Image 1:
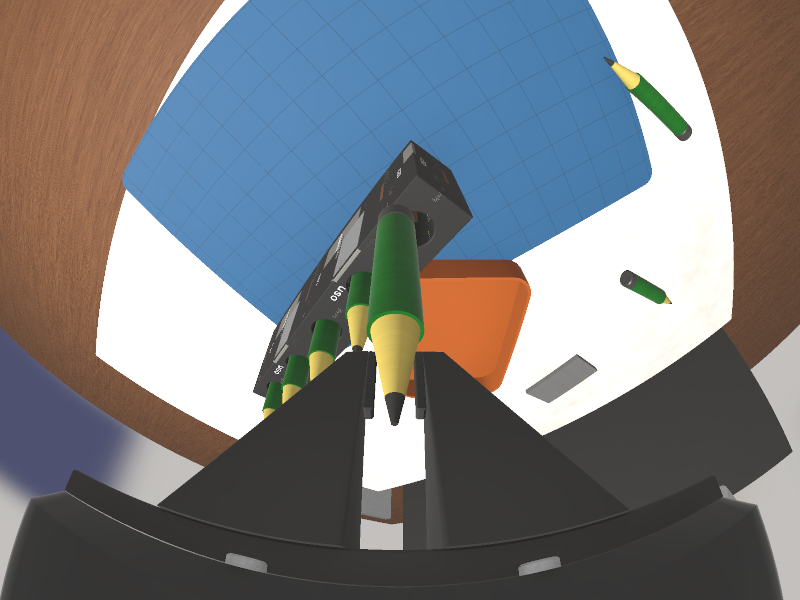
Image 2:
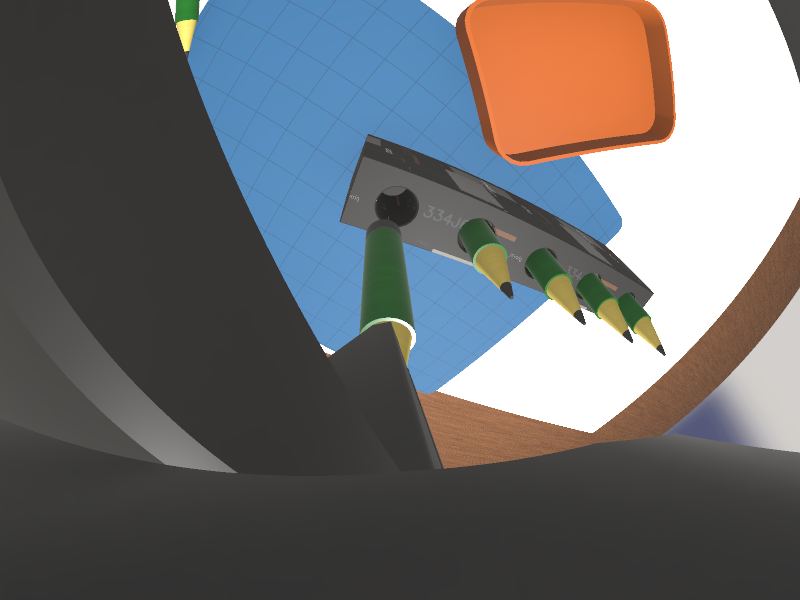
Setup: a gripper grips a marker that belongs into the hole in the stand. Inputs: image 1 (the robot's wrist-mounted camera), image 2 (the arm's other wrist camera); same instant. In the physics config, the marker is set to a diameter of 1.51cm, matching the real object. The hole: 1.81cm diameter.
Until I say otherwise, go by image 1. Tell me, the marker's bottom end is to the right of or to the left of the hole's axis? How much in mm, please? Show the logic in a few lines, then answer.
Leading end at (396, 219), hole at (414, 230)
Gap along the axis ≈ 6.6 mm
Pushed straight in, it lands at (396, 213)
Its miss has a component of 17.4 px to the left
Scale that way ≈ 2.27 px/mm
Offset = 17.4 / 2.27 = 7.7 mm
Answer: 7.7 mm left

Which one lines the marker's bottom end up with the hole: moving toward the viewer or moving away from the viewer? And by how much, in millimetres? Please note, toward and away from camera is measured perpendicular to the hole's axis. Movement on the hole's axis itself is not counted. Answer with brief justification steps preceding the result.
Image 1: leading end at (396, 219), hole at (414, 230)
Image 2: leading end at (383, 234), hole at (396, 207)
Let g be the gap along the axis, d the offset away from image 1's camera, and s the offset to the right in image 1
s ≈ -7.7 mm
In image 1 it looks -5.1 mm out along the axis: 0.47 g + 0.88 d + 0.05 s = -5.1
In image 2 it looks -7.4 mm across the axis (right is positive): 0.98 d - 0.19 s = -7.4
Solving: g = 6.9 mm, d = -9.0 mm
Answer: 9.0 mm away
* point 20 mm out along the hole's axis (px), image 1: (416, 254)
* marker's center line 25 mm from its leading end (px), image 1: (395, 251)
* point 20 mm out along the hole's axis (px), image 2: (399, 225)
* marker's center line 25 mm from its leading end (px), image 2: (384, 264)
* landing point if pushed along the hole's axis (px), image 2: (383, 228)
